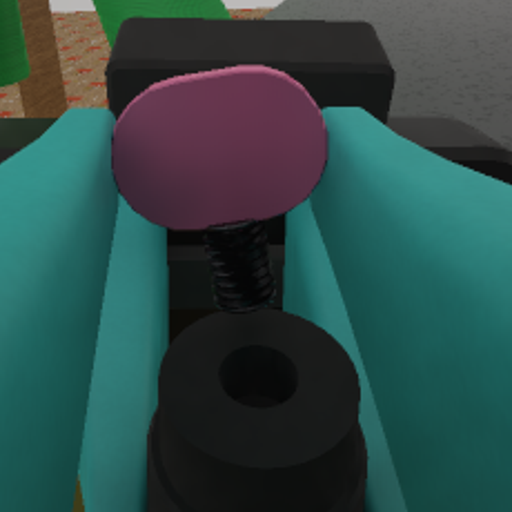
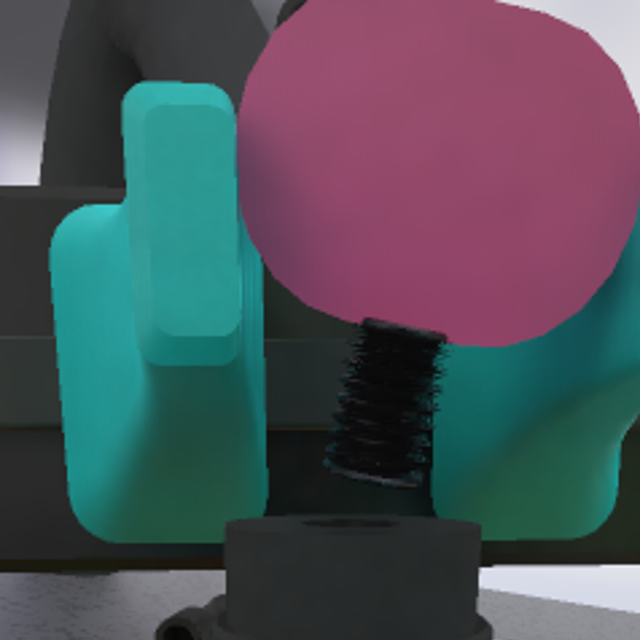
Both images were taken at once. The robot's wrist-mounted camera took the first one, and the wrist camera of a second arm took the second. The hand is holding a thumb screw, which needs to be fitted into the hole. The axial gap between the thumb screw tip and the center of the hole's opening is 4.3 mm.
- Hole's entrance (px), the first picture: (258, 374)
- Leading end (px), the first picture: (245, 298)
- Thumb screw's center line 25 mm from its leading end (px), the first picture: (210, 101)
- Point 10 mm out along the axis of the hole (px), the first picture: (261, 300)
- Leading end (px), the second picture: (371, 475)
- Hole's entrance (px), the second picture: (352, 523)
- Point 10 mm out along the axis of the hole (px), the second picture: (353, 405)
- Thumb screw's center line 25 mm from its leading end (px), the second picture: (456, 80)
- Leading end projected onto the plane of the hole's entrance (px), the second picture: (370, 531)
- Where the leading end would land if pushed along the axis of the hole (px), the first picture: (244, 326)
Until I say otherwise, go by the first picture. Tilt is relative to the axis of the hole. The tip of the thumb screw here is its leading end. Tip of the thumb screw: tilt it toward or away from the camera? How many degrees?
Away, 10.0°
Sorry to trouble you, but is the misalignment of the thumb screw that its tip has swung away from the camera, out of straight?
No
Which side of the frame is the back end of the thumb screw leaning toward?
Left
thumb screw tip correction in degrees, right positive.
-11.3
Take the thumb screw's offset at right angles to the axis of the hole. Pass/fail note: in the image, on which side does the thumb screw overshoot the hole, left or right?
Left
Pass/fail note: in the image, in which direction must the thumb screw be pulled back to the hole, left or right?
Right
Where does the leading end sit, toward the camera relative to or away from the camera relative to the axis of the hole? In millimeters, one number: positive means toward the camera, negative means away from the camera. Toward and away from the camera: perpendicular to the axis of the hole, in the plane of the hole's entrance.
-7.5
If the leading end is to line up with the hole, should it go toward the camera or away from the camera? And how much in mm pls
Toward, 7.5 mm
